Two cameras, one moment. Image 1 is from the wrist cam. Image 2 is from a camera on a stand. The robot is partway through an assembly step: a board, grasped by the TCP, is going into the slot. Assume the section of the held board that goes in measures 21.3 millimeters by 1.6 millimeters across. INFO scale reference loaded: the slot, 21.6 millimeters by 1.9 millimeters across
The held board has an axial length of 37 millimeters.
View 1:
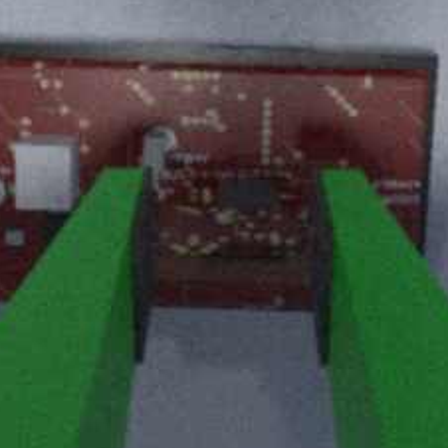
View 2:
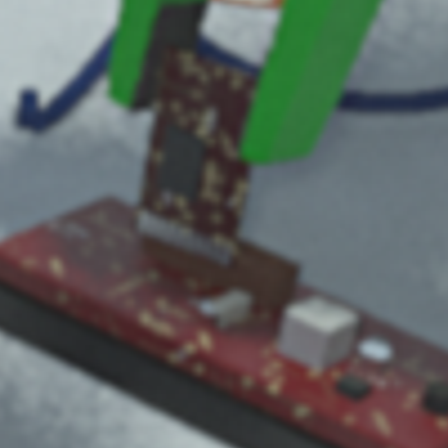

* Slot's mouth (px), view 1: (219, 253)
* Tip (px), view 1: (225, 174)
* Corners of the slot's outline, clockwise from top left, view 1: (154, 245), (284, 249), (284, 260), (154, 256)
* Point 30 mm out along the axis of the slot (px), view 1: (216, 323)
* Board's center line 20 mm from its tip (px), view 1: (229, 210)
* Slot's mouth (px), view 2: (223, 240)
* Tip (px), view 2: (183, 247)
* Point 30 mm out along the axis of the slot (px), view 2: (256, 95)
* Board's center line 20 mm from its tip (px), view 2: (201, 148)
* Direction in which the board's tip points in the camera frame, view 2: [-0.12, 0.93, 0.36]
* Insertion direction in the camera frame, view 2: [-0.15, 0.91, 0.38]
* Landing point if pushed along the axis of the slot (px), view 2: (180, 258)
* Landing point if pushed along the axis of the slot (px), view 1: (225, 171)

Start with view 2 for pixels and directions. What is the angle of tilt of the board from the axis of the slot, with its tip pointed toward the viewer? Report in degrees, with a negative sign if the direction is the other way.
1

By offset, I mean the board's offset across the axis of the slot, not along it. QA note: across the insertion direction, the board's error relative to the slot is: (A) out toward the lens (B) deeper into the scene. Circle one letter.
A

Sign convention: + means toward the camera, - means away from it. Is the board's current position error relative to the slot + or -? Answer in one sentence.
The error is +.

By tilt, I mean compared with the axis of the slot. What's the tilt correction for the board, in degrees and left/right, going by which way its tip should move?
2° left

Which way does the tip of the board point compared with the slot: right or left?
Right

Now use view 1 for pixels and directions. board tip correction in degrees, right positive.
2

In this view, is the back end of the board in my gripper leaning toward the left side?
No

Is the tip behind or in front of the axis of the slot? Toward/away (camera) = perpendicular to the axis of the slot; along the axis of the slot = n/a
In front
